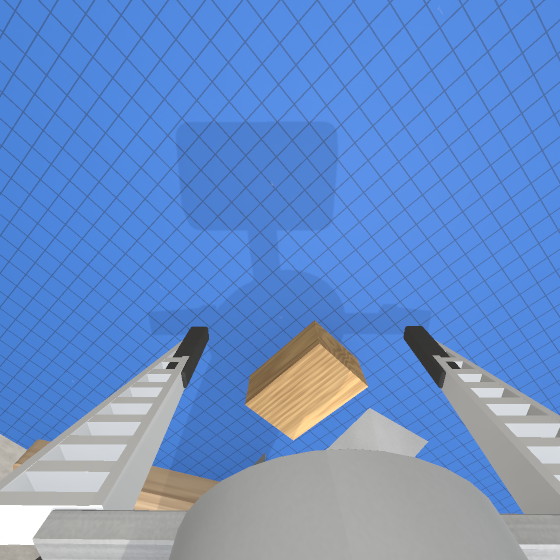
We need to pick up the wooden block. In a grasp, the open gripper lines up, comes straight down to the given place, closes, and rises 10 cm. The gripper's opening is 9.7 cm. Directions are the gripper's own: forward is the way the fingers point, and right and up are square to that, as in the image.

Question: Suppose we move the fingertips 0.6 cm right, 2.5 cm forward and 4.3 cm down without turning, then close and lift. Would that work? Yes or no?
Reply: Yes
